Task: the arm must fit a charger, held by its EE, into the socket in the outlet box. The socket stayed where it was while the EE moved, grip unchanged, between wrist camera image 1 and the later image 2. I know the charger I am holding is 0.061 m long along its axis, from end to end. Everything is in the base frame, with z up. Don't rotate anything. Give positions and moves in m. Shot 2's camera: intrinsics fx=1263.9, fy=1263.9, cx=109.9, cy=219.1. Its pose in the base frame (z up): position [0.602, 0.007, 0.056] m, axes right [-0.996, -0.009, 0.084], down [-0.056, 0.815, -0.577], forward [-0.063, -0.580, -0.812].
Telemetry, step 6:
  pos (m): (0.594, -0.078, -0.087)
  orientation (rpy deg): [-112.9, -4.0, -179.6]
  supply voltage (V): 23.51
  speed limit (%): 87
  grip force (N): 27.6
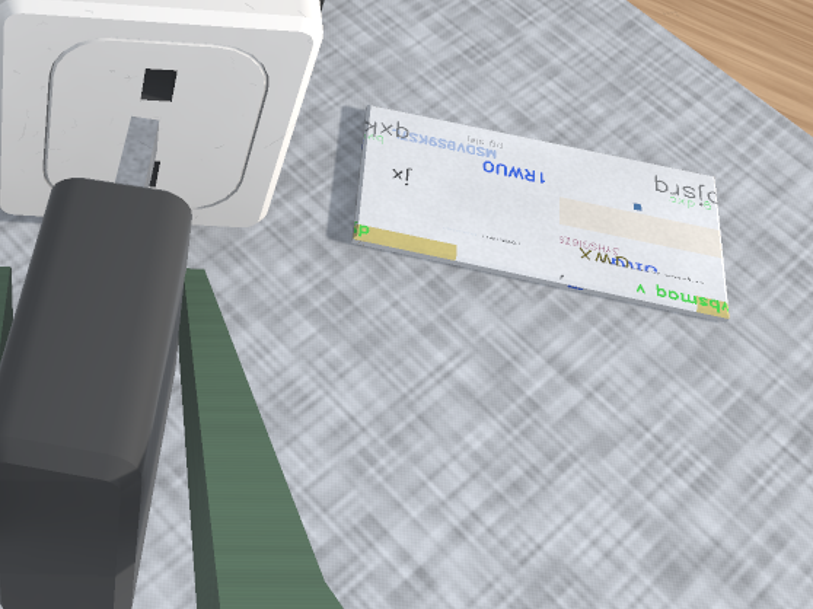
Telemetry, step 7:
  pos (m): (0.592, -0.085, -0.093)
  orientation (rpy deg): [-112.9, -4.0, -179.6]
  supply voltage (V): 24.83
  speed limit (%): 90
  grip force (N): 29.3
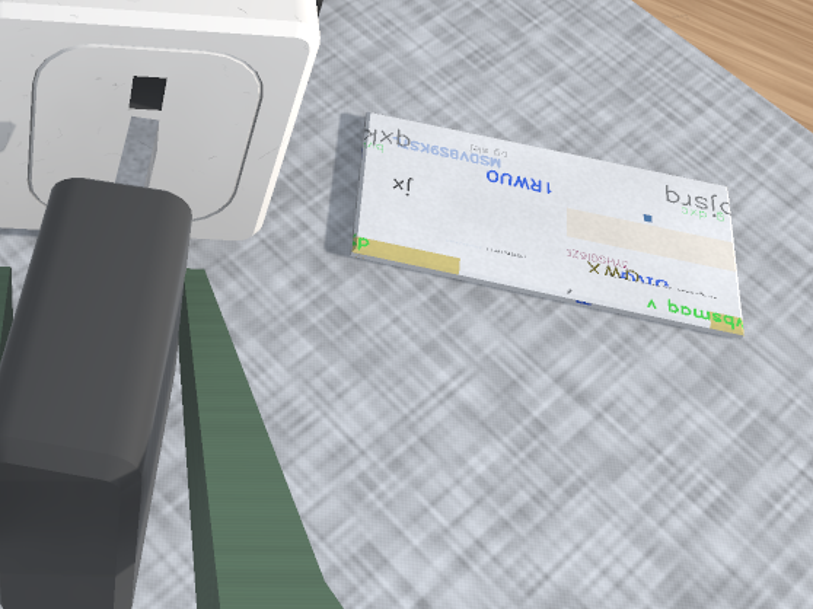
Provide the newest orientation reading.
[-112.9, -4.0, -179.6]

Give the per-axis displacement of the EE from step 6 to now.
(-0.002, -0.007, -0.006)
